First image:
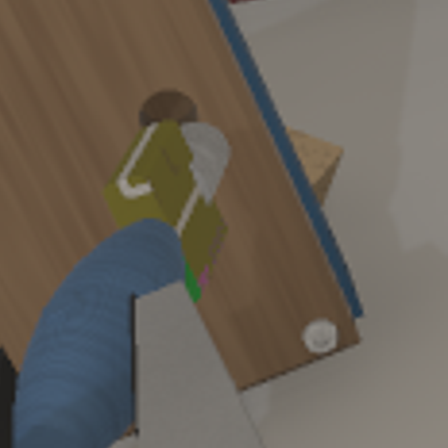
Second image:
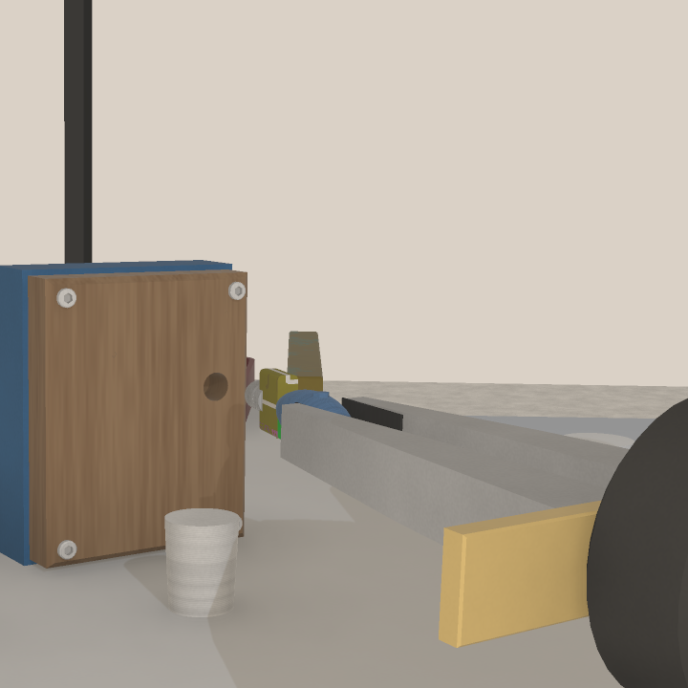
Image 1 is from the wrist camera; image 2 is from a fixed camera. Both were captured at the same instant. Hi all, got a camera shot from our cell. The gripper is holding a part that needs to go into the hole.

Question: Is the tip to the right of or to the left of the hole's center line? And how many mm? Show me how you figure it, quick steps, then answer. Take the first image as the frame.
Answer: Tip at (199,149), hole at (168,117)
Gap along the axis ≈ 18.0 mm
Pushed straight in, it lands at (193,108)
Its miss has a component of 25.7 px to the right
Scale that way ≈ 6.59 px/mm
Offset = 25.7 / 6.59 = 3.9 mm
So: right, 3.9 mm
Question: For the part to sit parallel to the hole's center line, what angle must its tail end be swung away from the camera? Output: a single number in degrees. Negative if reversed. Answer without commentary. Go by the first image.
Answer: -3
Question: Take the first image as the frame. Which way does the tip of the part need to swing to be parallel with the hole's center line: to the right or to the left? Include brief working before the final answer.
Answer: Tip at (199,149)
50 mm back along its center line: (105,338)
If it were straight, that would be at (222,309)
The difference has a component of 120.5 px to the left
At about 9.24 px/mm, that's 120.5 / 9.24 = 13.0 mm
Its tail end leans asin(13.0 / 50) = 15° that way, so its tip points to the right
So: left
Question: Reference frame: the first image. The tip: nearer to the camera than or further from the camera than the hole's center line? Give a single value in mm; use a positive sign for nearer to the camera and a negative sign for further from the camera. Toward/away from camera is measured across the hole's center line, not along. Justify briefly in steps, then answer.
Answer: The first image: tip at (199,149), hole at (168,117)
The second image: tip at (258,394), hole at (215,386)
Let g be the gap along the axis, d the offset away from the first image's camera, and s the offset to the right in the first image
s ≈ 3.9 mm
In the first image it looks 4.8 mm out along the axis: 0.33 g + 0.94 d - 0.03 s = 4.8
In the second image it looks 13.0 mm out along the axis: 0.54 g - 0.01 d + 0.84 s = 13.0
Solving: g = 18.0 mm, d = -1.1 mm
So: +1.1
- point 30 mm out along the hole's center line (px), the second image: (268,400)
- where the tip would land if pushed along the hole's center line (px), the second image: (226,386)
